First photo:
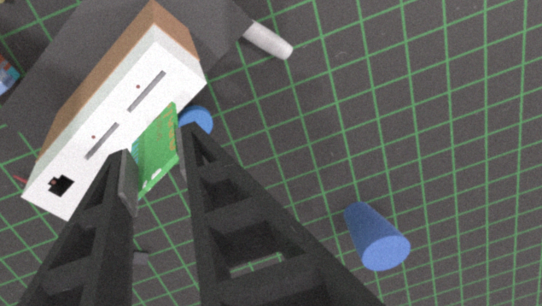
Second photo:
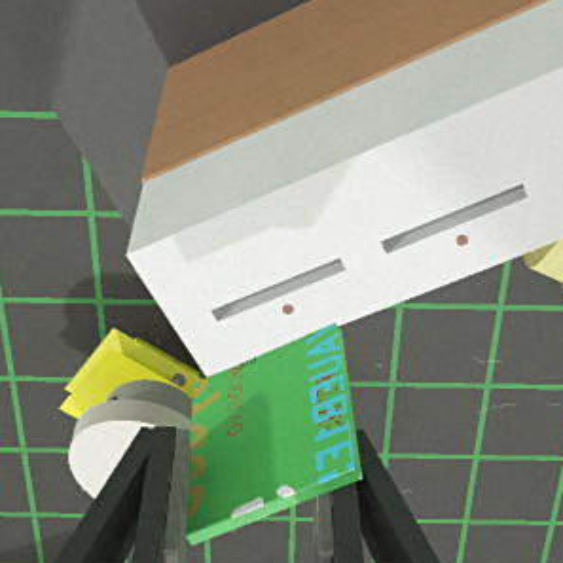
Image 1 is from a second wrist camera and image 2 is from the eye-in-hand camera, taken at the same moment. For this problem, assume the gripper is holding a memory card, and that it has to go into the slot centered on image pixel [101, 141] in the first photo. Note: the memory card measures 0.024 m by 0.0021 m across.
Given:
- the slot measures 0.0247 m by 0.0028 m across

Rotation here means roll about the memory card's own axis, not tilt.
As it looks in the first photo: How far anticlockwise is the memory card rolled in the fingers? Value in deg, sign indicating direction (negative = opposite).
28
